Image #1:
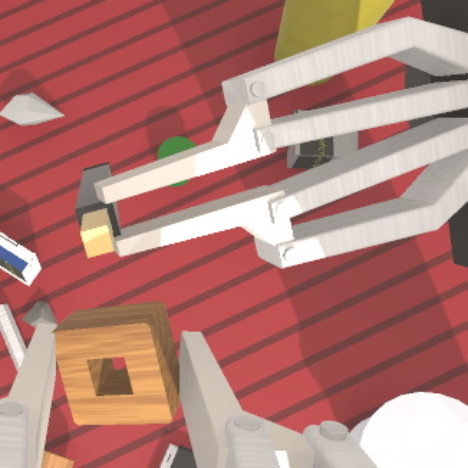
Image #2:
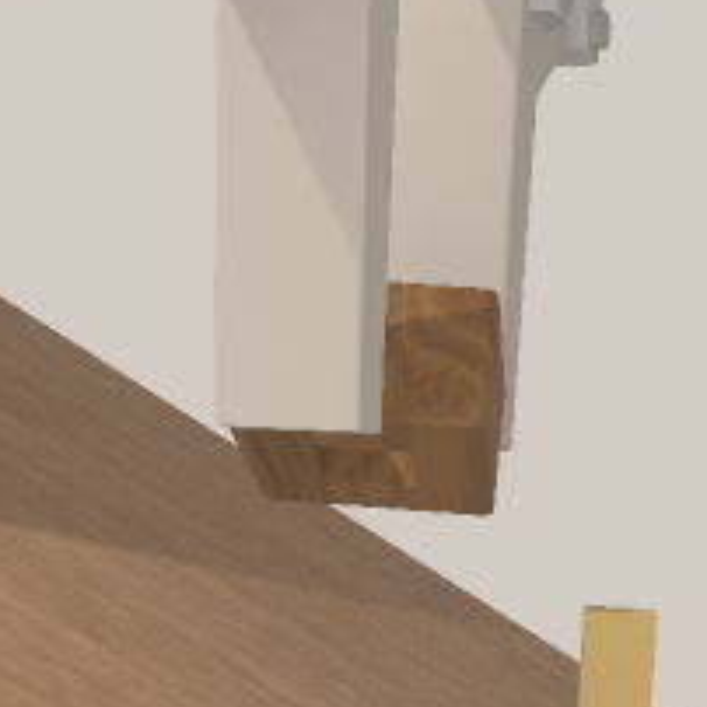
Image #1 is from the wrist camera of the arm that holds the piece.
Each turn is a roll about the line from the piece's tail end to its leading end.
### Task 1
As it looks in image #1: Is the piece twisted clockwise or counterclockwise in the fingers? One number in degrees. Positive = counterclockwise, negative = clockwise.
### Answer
18
